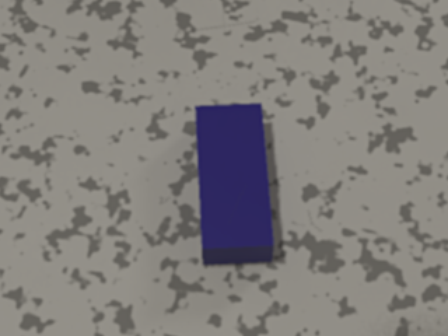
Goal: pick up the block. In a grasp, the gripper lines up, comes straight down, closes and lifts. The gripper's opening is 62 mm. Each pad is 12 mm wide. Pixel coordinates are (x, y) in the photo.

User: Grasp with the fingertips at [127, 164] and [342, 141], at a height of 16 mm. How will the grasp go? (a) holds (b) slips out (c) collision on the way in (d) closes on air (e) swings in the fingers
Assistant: d
